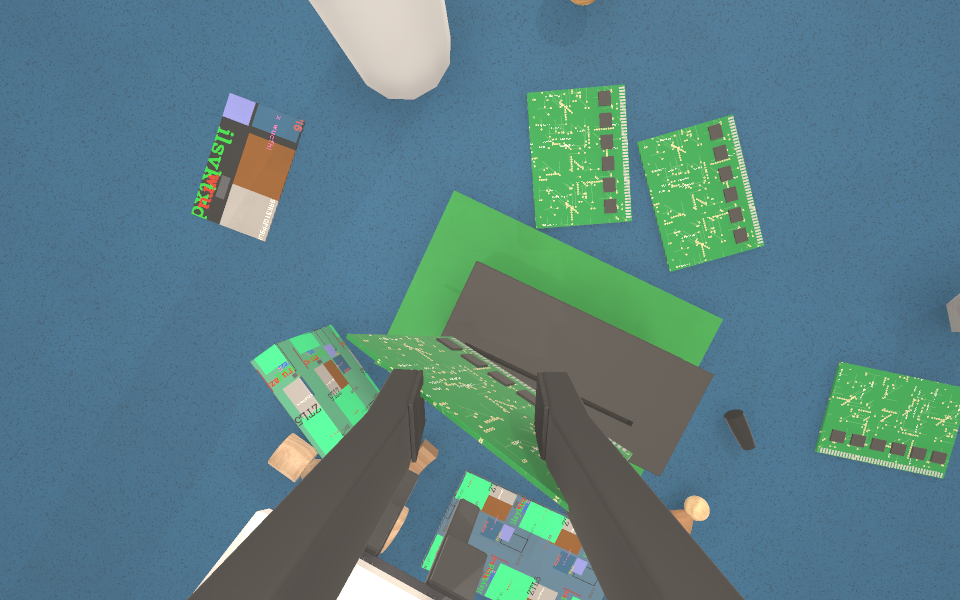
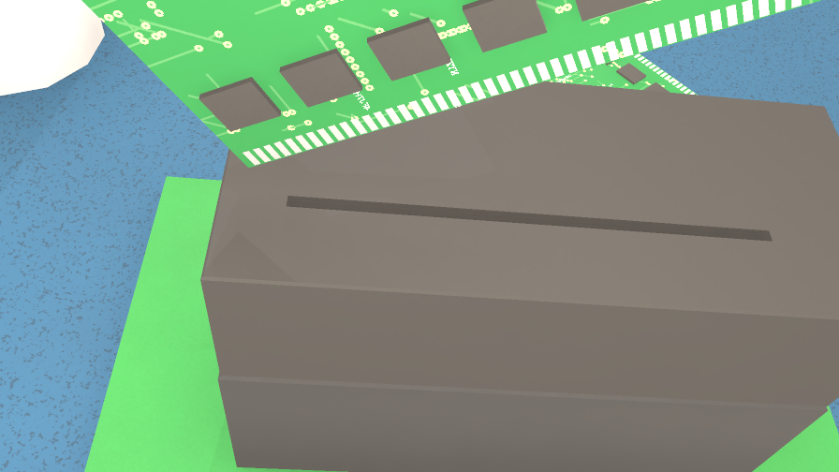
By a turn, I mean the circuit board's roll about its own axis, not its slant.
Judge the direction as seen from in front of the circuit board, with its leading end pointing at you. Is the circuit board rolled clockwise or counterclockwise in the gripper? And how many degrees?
counterclockwise, 27.7 degrees

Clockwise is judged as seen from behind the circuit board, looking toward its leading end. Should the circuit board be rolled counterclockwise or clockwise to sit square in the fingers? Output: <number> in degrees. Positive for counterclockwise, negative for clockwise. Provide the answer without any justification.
27.7
